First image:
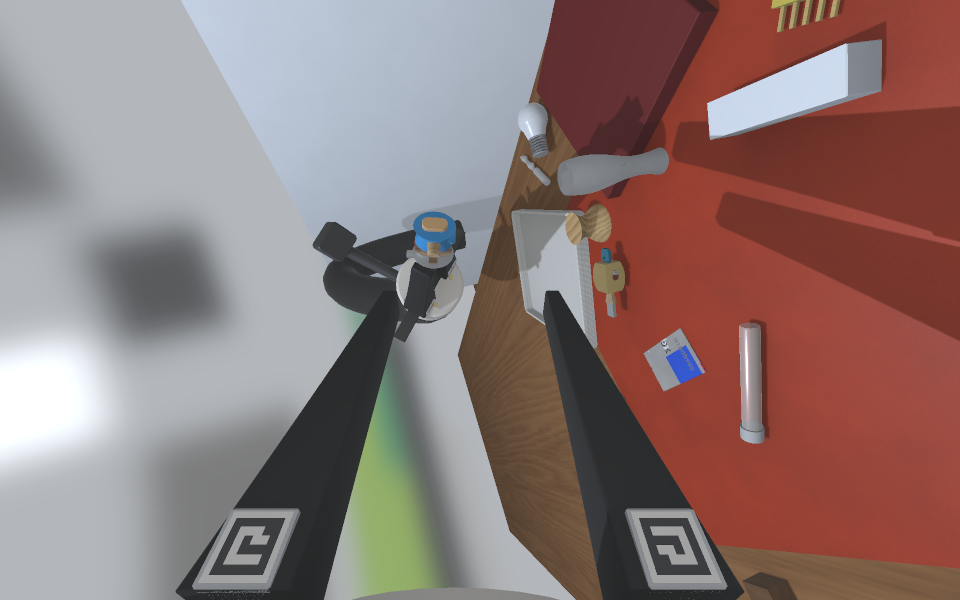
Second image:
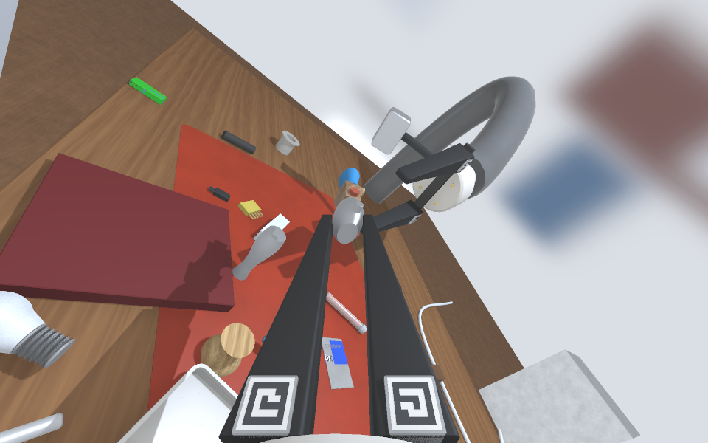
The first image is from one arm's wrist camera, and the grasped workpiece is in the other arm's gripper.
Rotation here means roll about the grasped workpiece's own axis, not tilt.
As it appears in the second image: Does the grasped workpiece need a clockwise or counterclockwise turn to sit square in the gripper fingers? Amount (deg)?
Counterclockwise, 26 degrees

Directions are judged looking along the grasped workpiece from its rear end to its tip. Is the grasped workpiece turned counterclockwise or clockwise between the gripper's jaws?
Clockwise

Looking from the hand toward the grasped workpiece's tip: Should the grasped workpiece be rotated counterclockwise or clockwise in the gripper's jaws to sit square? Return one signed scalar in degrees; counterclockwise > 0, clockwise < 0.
26

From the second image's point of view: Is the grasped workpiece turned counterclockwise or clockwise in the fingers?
Clockwise
